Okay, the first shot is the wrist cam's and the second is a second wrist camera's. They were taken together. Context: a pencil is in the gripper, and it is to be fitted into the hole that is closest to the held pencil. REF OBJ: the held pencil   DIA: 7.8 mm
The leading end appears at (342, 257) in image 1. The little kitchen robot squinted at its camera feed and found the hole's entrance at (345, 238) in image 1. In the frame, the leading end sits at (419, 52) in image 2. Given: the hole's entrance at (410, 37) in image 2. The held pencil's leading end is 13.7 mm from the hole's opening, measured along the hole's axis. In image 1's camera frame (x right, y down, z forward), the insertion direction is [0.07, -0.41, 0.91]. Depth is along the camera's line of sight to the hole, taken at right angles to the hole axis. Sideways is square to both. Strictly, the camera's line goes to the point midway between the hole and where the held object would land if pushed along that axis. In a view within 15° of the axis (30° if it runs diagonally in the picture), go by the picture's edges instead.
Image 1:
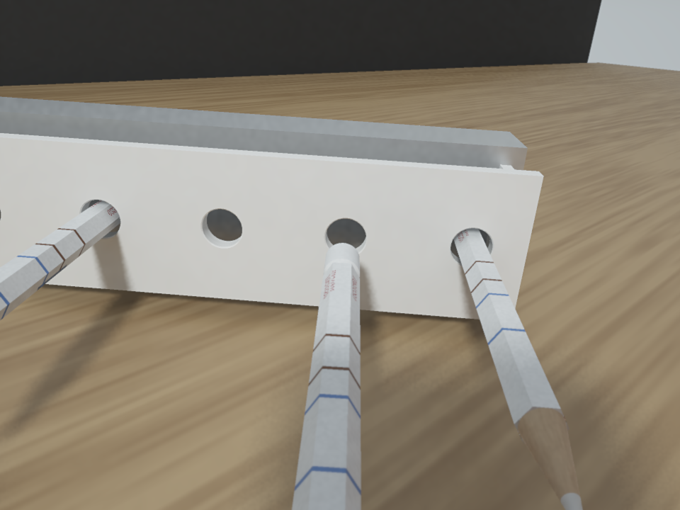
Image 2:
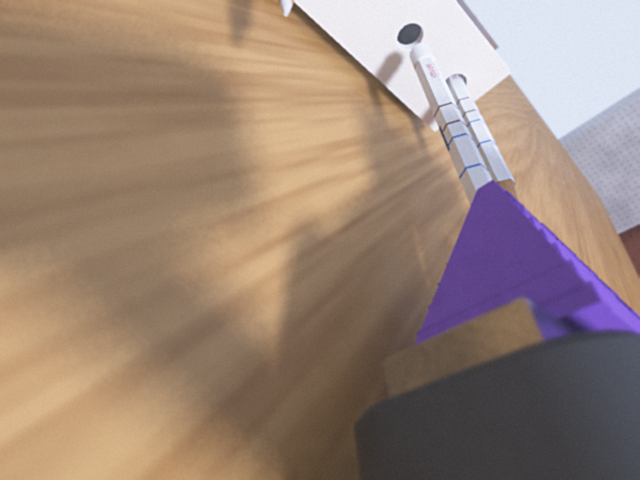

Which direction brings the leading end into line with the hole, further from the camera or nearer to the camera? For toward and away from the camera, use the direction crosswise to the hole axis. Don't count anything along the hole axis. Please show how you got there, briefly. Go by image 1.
Image 1: leading end at (342, 257), hole at (345, 238)
Image 2: leading end at (419, 52), hole at (410, 37)
Let g be the gap along the axis, d the offset away from image 1's camera, and s the offset to the right in image 1
s ≈ -0.1 mm
In image 1 it looks 4.4 mm out along the axis: 0.38 g + 0.92 d = 4.4
In image 2 it looks 0.9 mm across the axis (right is positive): -0.98 d + 0.22 s = 0.9
Solving: g = 13.9 mm, d = -0.9 mm
=> further
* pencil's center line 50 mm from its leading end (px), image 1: (333, 398)
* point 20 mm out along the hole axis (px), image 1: (340, 272)
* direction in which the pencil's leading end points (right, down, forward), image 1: [0.03, -0.41, 0.91]
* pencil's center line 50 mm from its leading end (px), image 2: (456, 136)
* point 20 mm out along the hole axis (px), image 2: (420, 62)
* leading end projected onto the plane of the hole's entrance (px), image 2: (412, 35)
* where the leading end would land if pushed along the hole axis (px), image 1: (346, 234)
